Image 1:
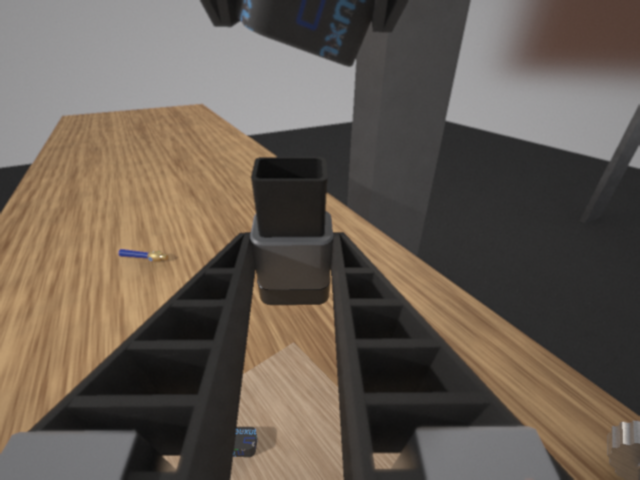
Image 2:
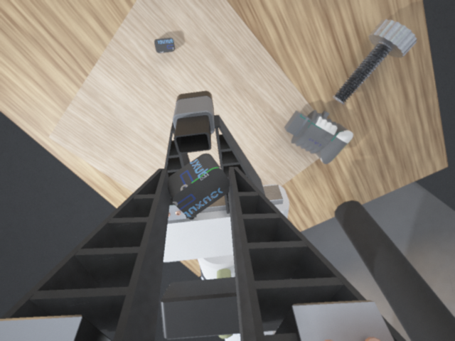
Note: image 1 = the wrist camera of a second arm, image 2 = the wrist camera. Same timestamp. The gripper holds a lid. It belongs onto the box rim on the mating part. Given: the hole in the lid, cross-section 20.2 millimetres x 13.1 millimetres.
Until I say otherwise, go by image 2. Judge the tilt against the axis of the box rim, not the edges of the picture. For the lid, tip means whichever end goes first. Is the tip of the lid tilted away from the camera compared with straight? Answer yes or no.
yes
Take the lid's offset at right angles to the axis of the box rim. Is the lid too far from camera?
No
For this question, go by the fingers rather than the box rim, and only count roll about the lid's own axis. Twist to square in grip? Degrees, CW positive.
+28°
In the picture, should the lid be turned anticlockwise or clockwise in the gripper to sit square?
clockwise
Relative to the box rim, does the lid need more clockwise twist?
Yes.
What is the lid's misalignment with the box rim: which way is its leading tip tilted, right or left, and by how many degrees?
Left, 19 degrees
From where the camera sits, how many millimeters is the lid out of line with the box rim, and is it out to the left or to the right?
1.7 mm, to the right
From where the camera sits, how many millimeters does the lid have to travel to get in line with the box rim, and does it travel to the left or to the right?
1.7 mm, to the left
